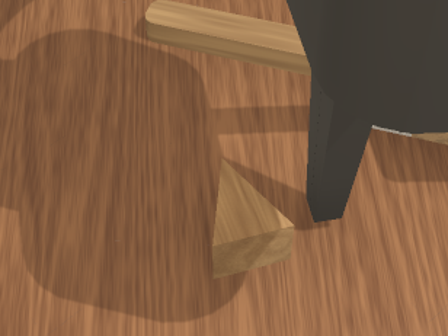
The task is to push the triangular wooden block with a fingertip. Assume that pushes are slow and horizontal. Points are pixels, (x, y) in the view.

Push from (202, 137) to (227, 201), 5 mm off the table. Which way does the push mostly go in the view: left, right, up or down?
down

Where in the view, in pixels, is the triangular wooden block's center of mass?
(242, 226)

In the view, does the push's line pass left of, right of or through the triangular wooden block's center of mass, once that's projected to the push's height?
Through it

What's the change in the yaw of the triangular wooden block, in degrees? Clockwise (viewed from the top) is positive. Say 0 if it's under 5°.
0
